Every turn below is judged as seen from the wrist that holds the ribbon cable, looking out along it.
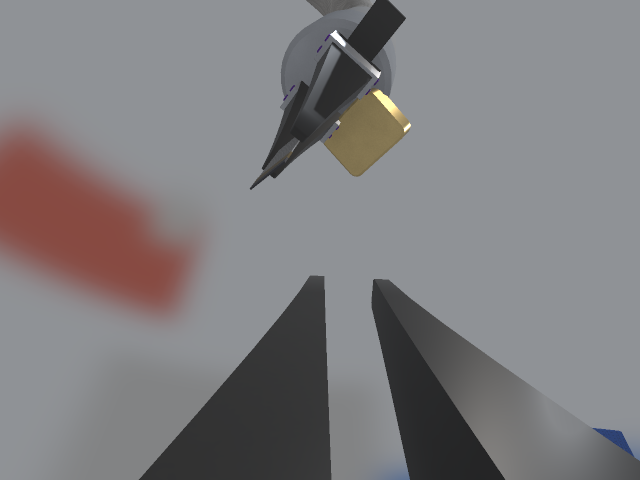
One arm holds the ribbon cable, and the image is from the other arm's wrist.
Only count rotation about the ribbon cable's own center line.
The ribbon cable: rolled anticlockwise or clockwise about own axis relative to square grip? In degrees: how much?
11° anticlockwise

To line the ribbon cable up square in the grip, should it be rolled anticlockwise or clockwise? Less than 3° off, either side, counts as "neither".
clockwise
